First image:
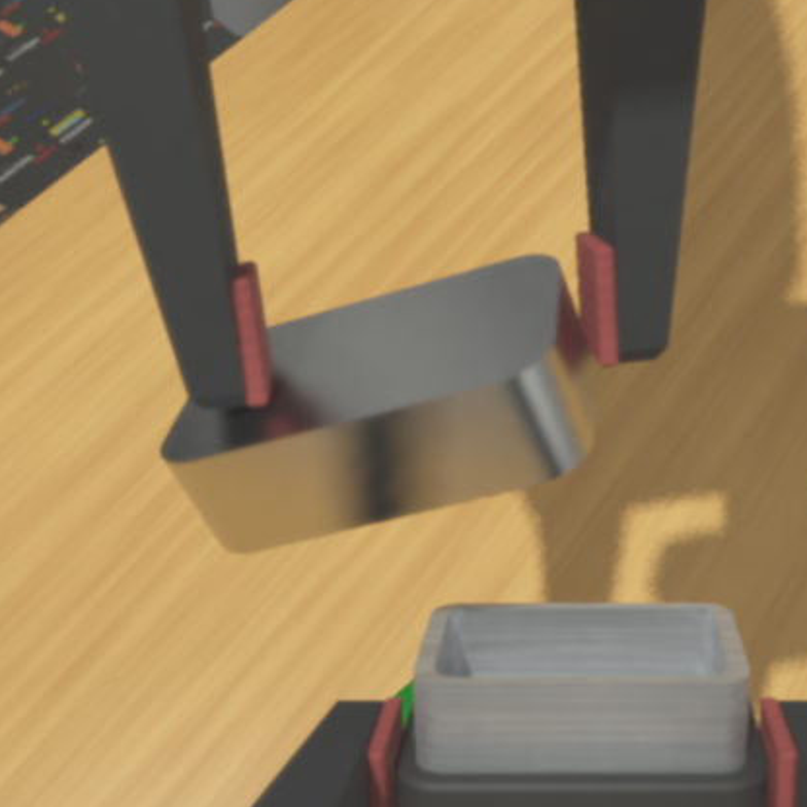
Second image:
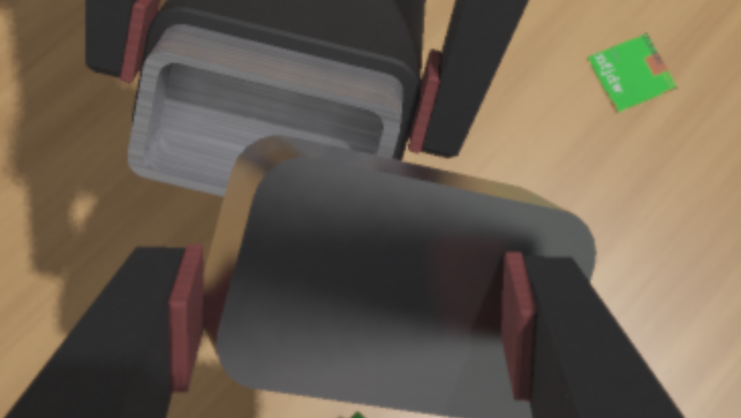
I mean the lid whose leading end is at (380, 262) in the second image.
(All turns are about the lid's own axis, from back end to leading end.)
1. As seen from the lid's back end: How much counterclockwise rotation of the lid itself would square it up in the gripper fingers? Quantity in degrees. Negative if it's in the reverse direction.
+14
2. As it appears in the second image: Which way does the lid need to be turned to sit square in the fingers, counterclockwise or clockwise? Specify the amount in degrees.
counterclockwise, 14°
